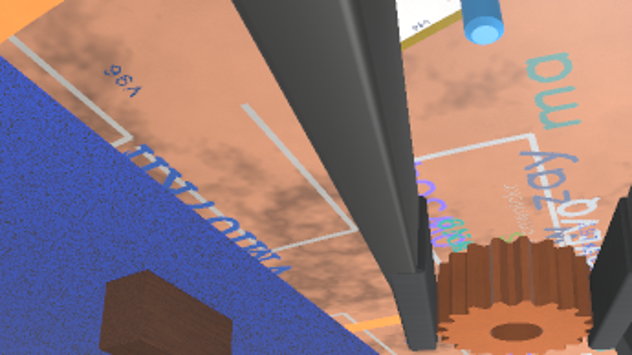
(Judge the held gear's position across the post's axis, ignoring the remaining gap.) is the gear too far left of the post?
yes

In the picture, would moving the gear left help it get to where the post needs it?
No

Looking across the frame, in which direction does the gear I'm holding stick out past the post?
To the left.

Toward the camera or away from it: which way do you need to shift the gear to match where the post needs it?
Toward

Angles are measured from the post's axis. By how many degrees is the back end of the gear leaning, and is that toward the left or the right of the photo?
4°, toward the left.
